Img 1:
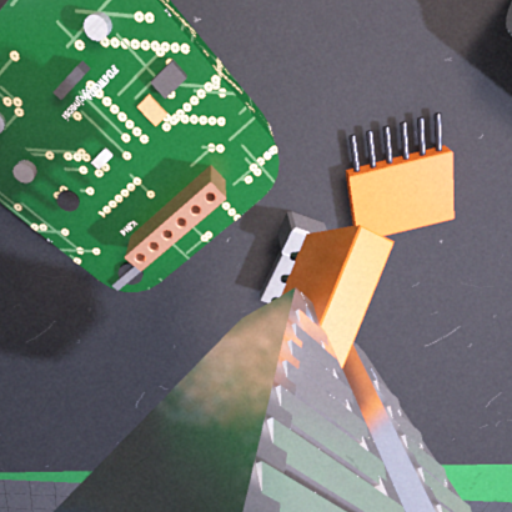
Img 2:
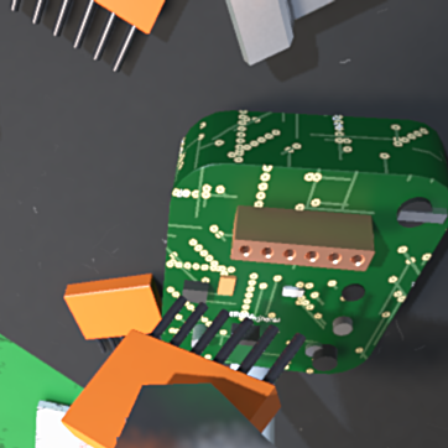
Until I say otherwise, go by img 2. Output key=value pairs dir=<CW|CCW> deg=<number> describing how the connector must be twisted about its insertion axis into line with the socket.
dir=CW deg=21.3

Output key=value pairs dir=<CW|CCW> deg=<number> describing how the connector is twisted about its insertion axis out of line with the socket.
dir=CCW deg=21.3

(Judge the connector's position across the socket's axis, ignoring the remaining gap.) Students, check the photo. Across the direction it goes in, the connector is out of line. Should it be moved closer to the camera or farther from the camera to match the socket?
Farther

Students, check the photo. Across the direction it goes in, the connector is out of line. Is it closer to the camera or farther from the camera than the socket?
Closer

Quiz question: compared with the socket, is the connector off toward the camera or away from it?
Toward it

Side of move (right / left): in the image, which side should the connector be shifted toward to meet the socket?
Right

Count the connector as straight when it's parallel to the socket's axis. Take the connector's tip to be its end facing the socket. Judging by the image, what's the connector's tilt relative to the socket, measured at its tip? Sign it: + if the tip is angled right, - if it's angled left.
30.4°

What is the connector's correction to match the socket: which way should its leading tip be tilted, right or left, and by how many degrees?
Left, 30.4 degrees

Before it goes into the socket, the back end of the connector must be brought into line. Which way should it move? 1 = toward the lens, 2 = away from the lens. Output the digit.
1

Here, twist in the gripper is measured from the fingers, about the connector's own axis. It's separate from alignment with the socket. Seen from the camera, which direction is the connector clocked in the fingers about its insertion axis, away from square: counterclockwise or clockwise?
counterclockwise

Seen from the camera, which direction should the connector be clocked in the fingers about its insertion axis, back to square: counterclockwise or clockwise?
clockwise

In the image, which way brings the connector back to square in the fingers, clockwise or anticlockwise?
clockwise
